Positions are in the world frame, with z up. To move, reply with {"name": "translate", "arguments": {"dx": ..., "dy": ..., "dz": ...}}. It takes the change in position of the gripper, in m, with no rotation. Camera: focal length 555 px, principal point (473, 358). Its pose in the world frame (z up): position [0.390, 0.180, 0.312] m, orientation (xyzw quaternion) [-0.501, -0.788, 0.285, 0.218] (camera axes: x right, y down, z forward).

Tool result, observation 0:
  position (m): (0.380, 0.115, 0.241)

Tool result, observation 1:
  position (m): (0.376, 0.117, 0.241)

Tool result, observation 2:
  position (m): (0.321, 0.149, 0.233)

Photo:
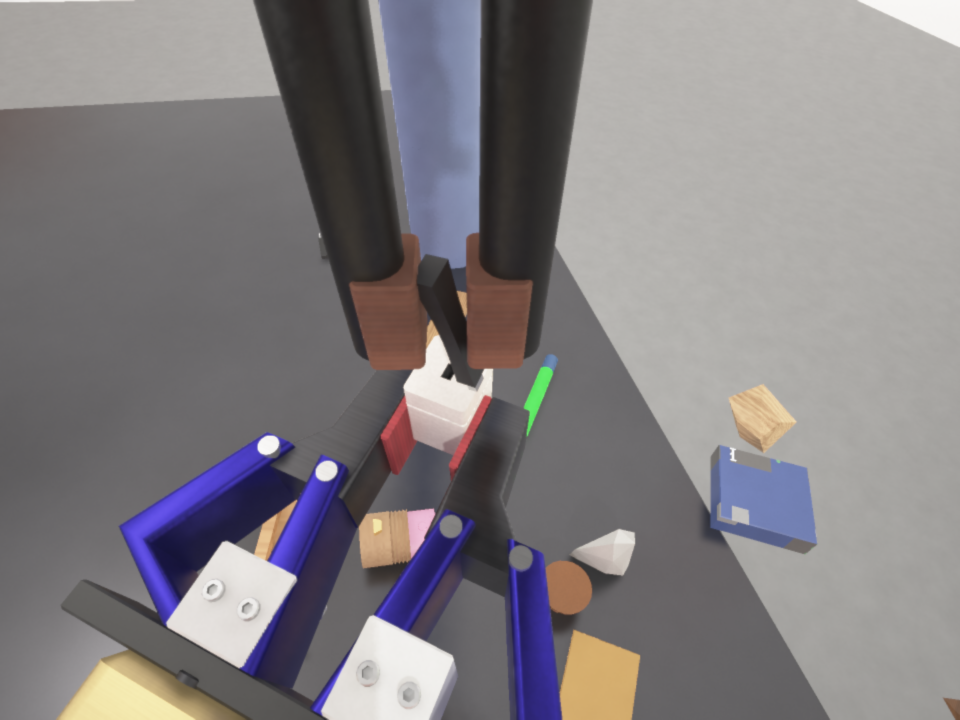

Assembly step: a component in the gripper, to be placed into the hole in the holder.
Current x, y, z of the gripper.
(0.321, 0.149, 0.233)

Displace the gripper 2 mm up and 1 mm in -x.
{"name": "translate", "arguments": {"dx": -0.001, "dy": 0.000, "dz": 0.002}}
